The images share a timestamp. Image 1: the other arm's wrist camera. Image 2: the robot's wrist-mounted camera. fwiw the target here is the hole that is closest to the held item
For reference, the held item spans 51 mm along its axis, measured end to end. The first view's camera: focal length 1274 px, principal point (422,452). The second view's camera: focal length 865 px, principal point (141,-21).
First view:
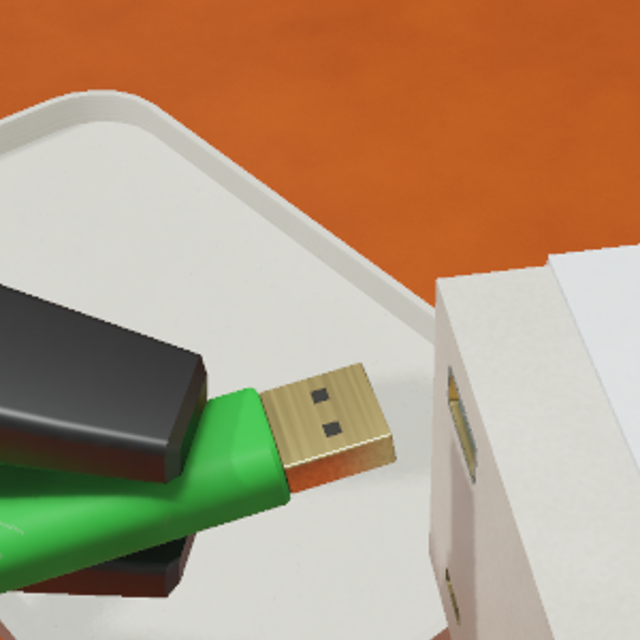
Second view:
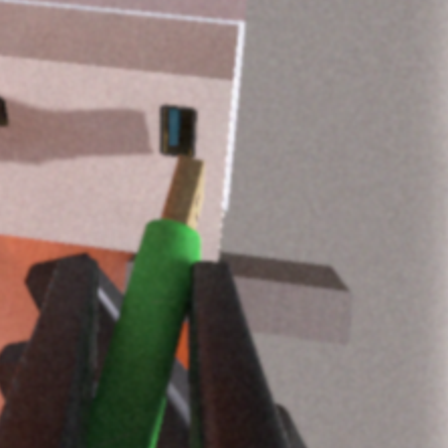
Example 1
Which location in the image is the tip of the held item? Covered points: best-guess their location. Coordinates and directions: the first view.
(379,410)

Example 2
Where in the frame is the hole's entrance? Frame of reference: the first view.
(461,424)

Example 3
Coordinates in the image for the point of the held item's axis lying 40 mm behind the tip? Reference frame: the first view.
(17,521)

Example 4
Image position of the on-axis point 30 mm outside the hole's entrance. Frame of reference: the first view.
(192,461)

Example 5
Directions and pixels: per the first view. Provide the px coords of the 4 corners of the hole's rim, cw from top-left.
(450,369), (475,449), (473,481), (448,401)

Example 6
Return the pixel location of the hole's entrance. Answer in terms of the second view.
(177,132)

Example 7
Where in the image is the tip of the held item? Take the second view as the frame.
(191,175)

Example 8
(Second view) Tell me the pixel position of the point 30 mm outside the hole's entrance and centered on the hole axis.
(153,287)

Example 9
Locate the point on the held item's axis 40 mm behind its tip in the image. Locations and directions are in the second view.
(123,425)

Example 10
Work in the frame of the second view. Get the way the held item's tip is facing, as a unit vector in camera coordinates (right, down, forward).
[0.27, -0.71, 0.65]

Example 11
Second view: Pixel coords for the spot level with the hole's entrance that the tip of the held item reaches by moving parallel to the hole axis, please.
(197,132)

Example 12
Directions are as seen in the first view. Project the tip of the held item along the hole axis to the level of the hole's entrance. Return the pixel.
(461,399)

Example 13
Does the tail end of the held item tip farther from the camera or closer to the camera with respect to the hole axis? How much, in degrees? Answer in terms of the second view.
Farther, 6.6°

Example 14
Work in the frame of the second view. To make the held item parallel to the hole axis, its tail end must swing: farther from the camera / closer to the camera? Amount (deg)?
Closer, 6.6°

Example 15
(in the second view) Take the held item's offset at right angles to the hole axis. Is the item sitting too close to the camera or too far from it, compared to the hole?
Too close

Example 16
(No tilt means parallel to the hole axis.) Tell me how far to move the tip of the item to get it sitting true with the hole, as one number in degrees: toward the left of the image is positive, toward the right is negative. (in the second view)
6.7°

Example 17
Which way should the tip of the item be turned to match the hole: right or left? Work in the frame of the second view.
Left

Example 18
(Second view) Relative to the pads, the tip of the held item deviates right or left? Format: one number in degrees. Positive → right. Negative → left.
14.2

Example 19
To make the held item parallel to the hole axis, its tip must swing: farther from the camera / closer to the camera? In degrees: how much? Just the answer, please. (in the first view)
Farther, 1.0°
